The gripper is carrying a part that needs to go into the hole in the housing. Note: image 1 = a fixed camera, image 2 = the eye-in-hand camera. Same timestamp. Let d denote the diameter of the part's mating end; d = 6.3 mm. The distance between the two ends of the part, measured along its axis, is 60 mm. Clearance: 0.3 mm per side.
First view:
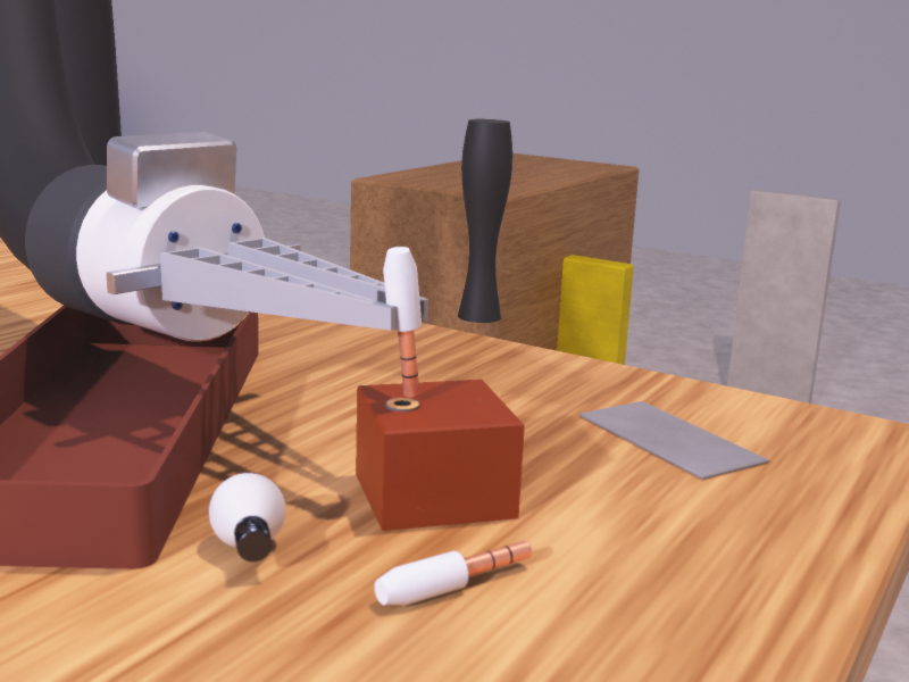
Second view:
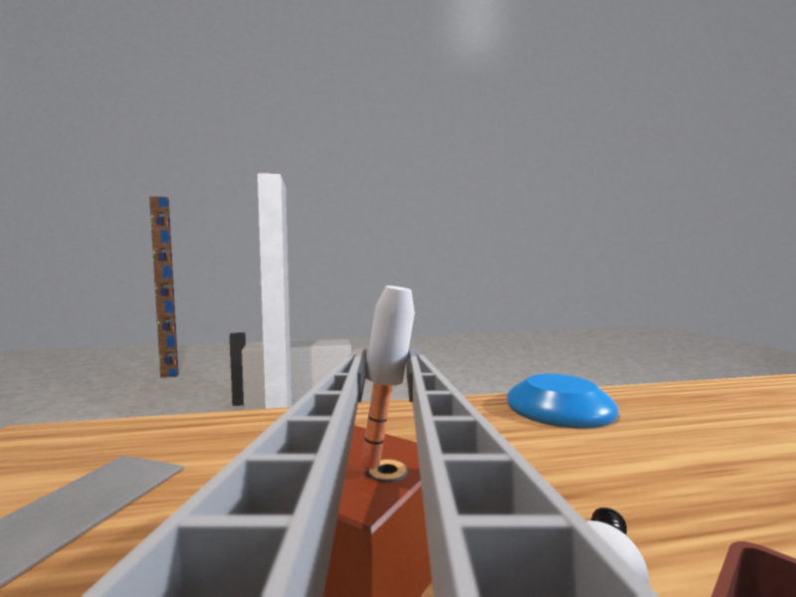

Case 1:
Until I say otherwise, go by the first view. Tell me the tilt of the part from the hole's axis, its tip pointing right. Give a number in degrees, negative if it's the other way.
6.5

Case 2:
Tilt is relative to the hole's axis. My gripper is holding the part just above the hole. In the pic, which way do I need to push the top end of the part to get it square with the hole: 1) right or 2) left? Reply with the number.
1

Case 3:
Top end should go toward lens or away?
away

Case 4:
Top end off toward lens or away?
toward

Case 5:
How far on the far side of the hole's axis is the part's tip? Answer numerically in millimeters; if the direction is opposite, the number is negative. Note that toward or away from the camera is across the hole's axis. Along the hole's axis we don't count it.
4.7
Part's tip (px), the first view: (411, 395)
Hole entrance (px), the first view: (402, 403)
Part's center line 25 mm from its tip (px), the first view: (406, 337)
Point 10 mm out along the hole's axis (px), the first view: (403, 378)
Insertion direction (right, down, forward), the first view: [-0.04, 0.96, 0.29]
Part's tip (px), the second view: (370, 465)
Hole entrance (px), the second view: (387, 469)
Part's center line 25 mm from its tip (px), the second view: (381, 393)
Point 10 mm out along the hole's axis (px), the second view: (387, 440)
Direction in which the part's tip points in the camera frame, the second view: [-0.16, 0.98, 0.11]
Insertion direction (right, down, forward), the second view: [0.00, 0.99, 0.11]
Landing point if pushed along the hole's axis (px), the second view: (370, 470)
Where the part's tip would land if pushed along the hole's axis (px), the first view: (411, 399)
